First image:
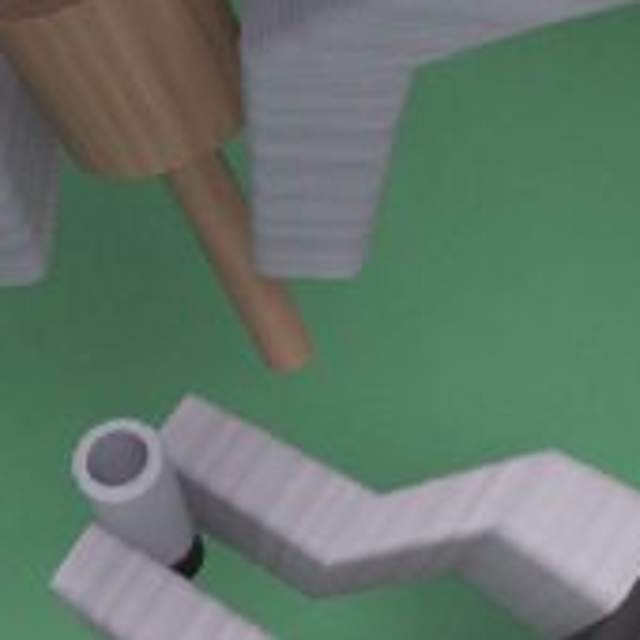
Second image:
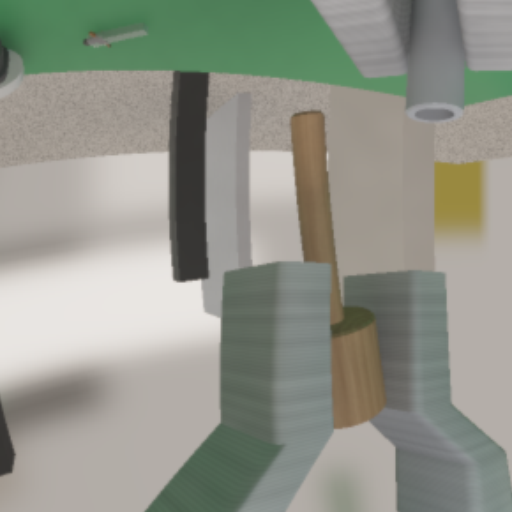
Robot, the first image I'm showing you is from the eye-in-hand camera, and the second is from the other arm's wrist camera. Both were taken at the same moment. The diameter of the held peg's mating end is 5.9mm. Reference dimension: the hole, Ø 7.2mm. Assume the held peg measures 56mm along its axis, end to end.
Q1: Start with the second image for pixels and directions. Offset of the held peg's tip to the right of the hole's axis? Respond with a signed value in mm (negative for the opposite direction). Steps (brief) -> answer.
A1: Tip at (307, 112), hole at (434, 114)
Gap along the axis ≈ 0.7 mm
Pushed straight in, it lands at (307, 108)
Its miss has a component of 128.1 px left
Scale that way ≈ 5.72 px/mm
Offset = 128.1 / 5.72 = 22.4 mm
Answer: -22.4
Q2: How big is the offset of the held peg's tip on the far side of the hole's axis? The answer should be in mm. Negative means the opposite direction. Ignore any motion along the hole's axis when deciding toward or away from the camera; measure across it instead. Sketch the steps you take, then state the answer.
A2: The second image: tip at (307, 112), hole at (434, 114)
The first image: tip at (289, 354), hole at (117, 458)
Let g be the gap along the axis, d the offset away from the second image's camera, and s the offset to the right in the second image
s ≈ -22.4 mm
In the second image it looks -1.2 mm out along the axis: 0.94 g + 0.32 d + 0.04 s = -1.2
In the first image it looks 2.1 mm out along the axis: 0.47 g + 0.86 d - 0.19 s = 2.1
Solving: g = 0.7 mm, d = -2.9 mm
Answer: -2.9
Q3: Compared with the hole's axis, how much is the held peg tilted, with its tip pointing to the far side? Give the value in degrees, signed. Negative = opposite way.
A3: -14
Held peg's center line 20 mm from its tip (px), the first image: (231, 240)
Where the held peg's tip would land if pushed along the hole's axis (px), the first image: (289, 358)
